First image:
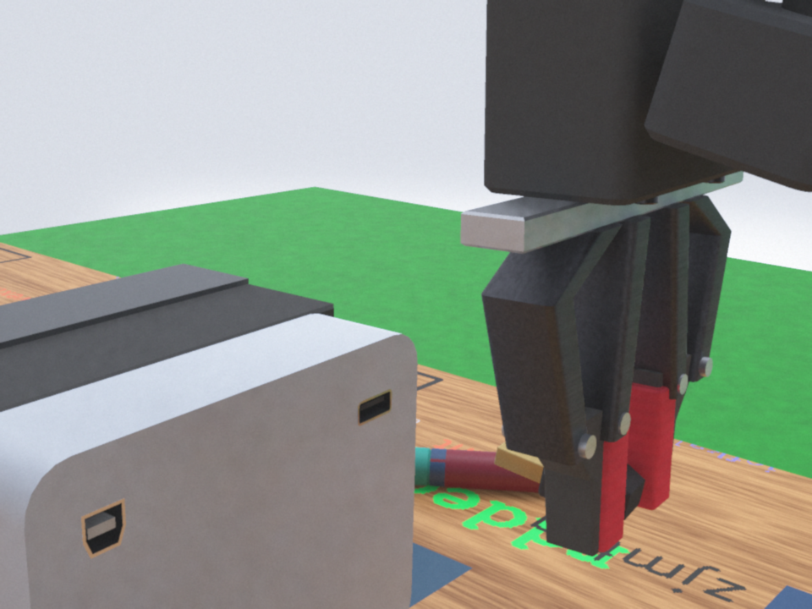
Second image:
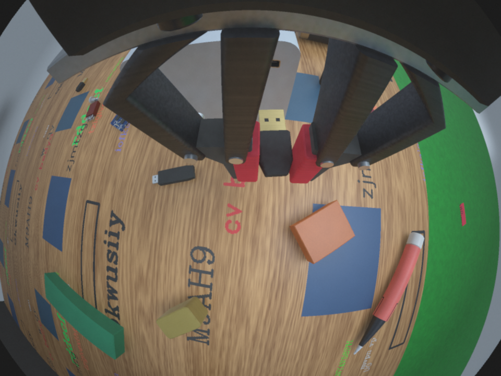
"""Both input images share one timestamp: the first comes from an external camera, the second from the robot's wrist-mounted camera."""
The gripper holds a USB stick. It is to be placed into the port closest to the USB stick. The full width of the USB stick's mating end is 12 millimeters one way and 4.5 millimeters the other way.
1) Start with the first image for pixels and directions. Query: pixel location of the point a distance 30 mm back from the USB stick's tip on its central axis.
x=628, y=496
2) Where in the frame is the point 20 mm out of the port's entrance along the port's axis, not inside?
x=440, y=426
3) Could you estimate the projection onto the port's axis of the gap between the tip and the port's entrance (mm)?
38.7 mm
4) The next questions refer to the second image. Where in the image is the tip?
x=270, y=111
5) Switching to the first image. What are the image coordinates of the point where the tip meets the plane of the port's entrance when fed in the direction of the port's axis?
x=374, y=407
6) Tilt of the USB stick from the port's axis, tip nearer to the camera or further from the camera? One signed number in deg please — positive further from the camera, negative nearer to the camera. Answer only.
-8
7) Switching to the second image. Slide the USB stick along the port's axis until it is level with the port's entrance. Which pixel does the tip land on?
x=268, y=63
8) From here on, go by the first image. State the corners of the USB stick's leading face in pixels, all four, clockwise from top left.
x=496, y=446, x=520, y=429, x=516, y=446, x=493, y=464
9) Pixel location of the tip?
x=506, y=446
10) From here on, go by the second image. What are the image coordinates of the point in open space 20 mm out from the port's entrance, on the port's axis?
x=269, y=84
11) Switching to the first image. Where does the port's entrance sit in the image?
x=374, y=407
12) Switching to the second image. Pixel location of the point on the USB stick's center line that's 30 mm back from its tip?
x=276, y=172
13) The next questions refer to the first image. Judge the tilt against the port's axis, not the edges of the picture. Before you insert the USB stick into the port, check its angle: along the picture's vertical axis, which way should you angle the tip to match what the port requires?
Down
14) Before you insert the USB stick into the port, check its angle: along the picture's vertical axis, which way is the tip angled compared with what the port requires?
Up
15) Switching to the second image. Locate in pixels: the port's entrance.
x=268, y=63
